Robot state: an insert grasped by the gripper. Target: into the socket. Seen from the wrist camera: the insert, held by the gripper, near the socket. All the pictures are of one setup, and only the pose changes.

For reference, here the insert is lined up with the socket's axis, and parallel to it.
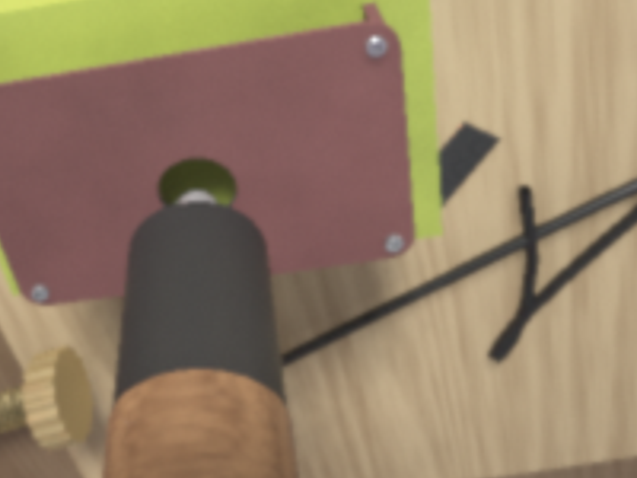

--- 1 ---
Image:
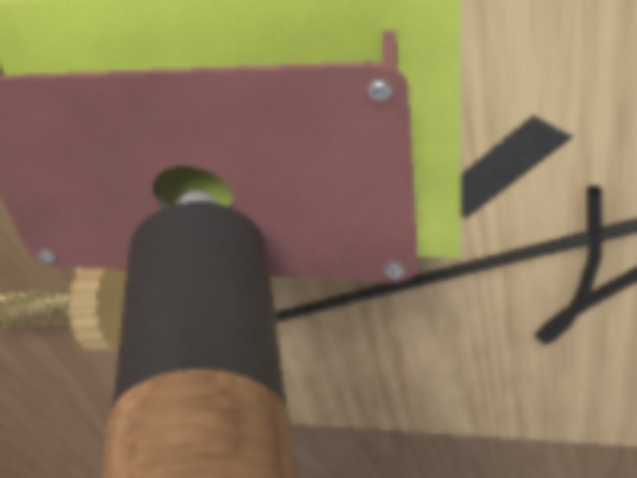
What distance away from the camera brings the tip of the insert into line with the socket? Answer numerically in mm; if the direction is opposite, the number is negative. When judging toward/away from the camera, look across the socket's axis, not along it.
0.3
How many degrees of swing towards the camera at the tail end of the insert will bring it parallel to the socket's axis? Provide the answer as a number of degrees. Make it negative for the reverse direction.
-11.8
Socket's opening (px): (192, 194)

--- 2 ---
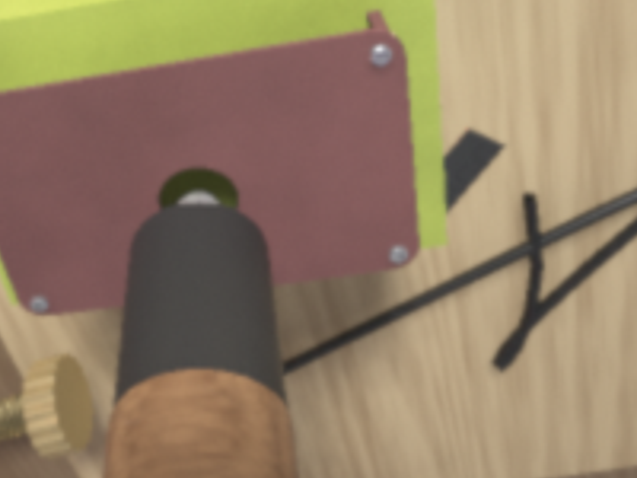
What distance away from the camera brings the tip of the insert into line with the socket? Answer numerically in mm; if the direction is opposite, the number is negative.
0.0
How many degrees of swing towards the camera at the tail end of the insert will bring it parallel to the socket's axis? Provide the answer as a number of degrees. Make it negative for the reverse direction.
-0.1
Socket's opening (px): (198, 200)

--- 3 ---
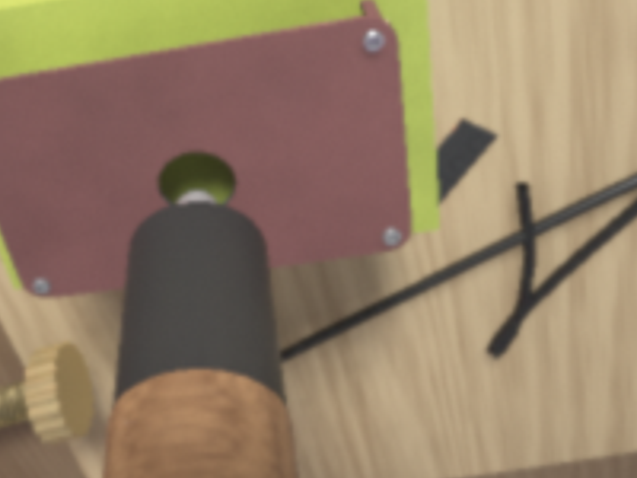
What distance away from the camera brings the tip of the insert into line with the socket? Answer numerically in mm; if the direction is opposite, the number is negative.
0.0
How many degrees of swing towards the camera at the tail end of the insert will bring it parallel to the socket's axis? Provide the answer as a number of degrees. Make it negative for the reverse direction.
0.0
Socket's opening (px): (196, 183)

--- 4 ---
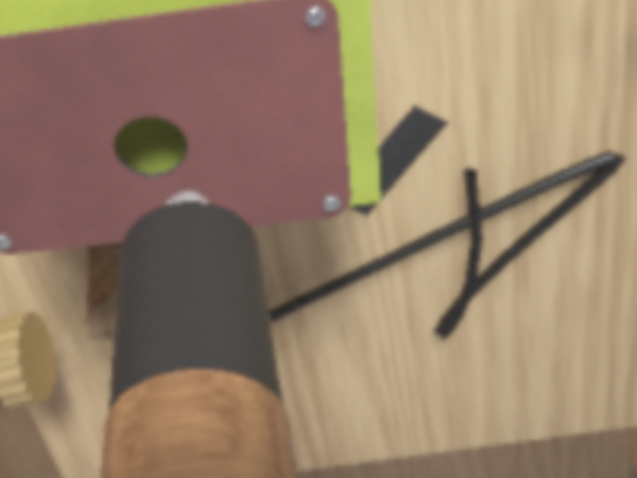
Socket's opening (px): (150, 147)

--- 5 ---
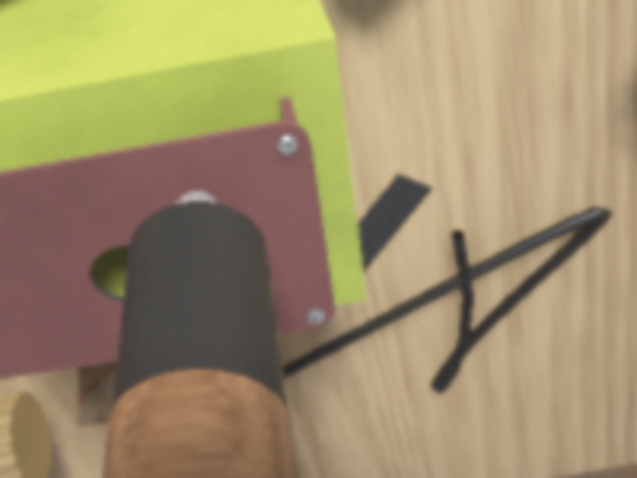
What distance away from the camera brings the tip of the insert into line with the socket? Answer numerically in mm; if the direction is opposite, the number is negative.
25.2
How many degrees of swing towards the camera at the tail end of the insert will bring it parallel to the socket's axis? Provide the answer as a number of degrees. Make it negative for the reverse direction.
-0.1
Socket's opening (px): (127, 274)

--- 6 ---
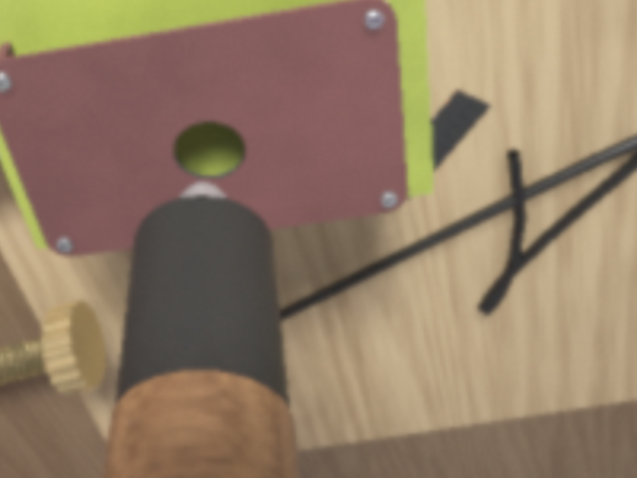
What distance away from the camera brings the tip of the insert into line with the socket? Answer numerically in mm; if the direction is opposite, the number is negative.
5.6
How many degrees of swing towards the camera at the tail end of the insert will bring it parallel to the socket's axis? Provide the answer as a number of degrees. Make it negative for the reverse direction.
-0.1
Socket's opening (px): (209, 150)

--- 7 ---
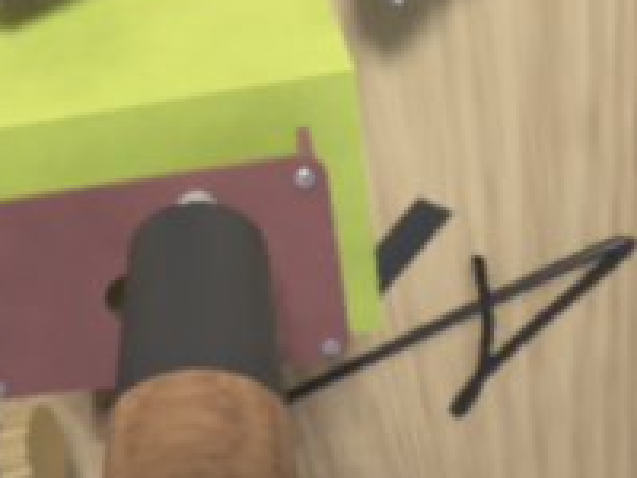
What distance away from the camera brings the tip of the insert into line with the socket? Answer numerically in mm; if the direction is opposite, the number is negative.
31.5
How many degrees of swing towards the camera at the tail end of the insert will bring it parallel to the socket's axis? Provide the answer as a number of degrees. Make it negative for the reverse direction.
0.0
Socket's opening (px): (142, 299)
